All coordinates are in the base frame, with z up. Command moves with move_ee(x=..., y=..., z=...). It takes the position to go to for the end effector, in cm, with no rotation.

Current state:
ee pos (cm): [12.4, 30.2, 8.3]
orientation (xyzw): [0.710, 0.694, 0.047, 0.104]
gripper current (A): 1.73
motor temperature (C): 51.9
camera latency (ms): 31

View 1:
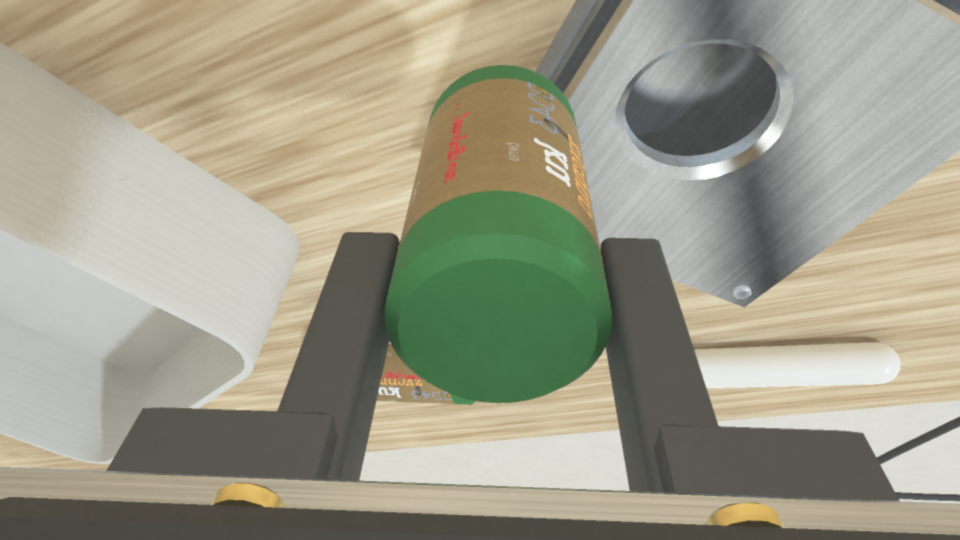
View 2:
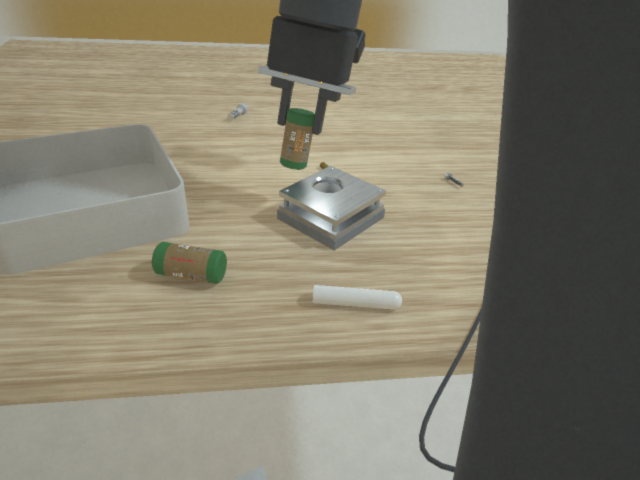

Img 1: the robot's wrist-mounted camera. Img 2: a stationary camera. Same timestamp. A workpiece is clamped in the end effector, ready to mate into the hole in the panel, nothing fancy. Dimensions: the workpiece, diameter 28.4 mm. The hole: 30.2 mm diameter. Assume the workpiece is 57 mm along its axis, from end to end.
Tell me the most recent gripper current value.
1.73 A

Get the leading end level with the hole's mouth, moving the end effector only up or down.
move_ee(x=12.4, y=30.2, z=7.1)
